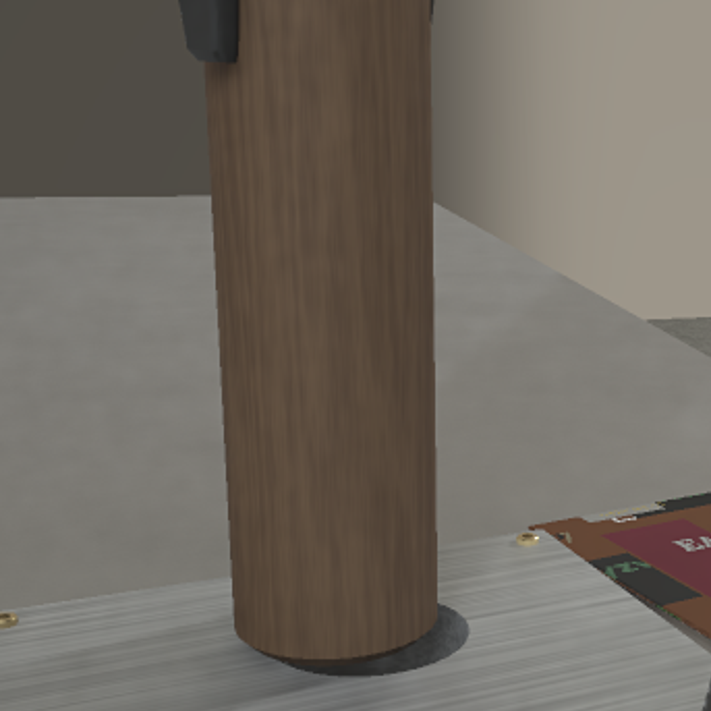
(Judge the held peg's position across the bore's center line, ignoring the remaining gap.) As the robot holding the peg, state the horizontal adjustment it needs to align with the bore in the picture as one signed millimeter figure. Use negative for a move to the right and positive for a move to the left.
-5 mm
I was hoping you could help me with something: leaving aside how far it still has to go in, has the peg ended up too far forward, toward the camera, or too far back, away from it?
back
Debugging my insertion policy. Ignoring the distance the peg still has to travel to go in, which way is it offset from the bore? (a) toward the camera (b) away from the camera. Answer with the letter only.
b
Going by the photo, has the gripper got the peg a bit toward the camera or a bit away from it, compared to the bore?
A bit away from the camera, 2 mm.
